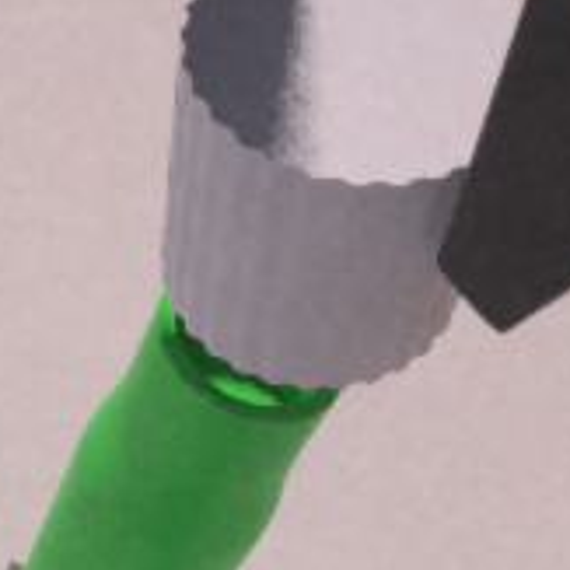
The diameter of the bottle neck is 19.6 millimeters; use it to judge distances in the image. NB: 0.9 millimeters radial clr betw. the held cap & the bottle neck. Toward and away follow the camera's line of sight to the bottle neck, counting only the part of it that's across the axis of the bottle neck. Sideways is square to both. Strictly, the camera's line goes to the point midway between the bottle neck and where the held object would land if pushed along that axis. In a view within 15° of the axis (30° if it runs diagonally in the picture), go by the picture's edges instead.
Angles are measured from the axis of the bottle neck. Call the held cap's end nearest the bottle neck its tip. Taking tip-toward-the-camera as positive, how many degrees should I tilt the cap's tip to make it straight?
9 degrees
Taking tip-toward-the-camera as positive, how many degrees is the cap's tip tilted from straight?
-9 degrees
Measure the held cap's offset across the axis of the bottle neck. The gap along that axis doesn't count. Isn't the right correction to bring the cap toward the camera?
No
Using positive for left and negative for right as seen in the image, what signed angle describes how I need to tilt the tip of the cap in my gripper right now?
12°
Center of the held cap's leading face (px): [310, 267]
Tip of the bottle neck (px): [254, 337]
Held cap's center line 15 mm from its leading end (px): [342, 128]
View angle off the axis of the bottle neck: 47 deg
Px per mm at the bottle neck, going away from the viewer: 7.5
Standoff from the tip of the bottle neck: 15 mm
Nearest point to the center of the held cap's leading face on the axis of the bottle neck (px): [317, 226]
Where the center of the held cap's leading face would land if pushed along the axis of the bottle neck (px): [247, 376]
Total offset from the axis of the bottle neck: 5 mm
